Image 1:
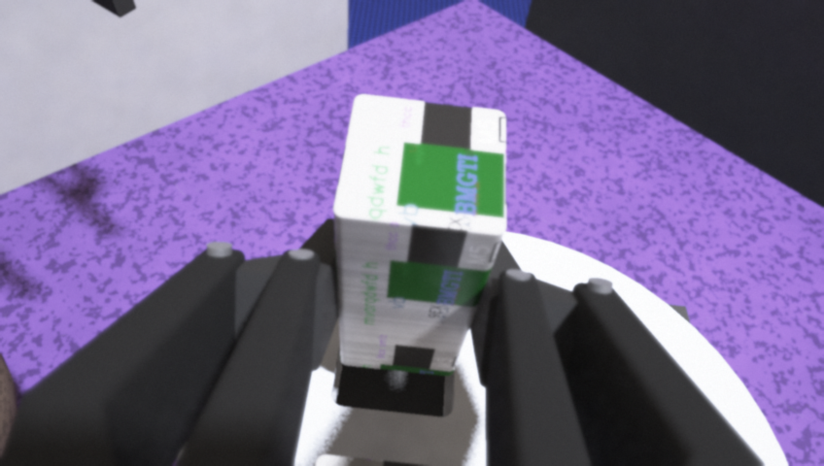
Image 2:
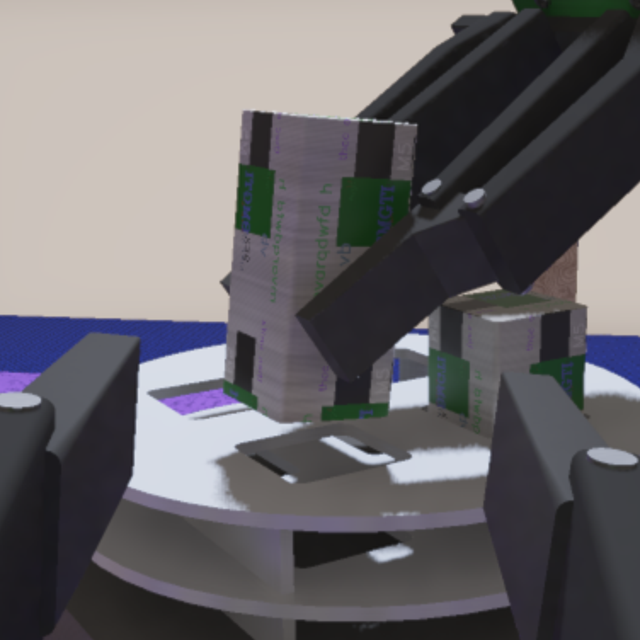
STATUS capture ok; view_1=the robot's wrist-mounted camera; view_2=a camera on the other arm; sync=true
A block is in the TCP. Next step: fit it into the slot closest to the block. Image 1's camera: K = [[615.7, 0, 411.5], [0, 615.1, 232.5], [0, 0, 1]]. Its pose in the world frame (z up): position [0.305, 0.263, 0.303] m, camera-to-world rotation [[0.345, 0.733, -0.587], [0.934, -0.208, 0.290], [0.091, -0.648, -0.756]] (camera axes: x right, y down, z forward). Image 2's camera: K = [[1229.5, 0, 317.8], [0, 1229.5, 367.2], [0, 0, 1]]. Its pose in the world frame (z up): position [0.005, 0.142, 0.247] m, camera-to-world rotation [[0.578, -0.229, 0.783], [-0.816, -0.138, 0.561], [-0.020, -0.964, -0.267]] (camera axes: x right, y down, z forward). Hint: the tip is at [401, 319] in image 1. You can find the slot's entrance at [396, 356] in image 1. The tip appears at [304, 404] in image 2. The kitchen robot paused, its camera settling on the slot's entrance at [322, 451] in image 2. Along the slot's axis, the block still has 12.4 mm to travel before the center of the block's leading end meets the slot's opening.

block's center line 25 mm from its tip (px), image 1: [408, 272]
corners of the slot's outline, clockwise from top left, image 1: [346, 301], [456, 313], [453, 418], [329, 405]
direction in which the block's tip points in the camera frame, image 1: [-0.08, 0.55, 0.83]
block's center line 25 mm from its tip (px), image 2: [313, 297]
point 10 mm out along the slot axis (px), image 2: [321, 410]
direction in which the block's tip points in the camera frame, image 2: [-0.08, 0.97, 0.21]
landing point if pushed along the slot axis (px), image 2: [305, 454]
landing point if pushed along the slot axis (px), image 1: [398, 342]
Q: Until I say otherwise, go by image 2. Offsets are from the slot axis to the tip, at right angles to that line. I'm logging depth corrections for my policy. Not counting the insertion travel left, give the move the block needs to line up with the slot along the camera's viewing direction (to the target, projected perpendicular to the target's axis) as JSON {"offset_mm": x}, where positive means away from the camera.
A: {"offset_mm": 2.1}
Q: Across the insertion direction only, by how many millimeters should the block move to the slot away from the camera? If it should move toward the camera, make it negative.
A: +2.1 mm
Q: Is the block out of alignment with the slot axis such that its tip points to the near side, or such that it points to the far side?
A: near side
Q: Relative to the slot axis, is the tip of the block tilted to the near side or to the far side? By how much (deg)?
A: 3° to the near side
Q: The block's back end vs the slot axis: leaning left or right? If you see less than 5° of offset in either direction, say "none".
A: right
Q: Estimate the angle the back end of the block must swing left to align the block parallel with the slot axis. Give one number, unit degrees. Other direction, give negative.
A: 6
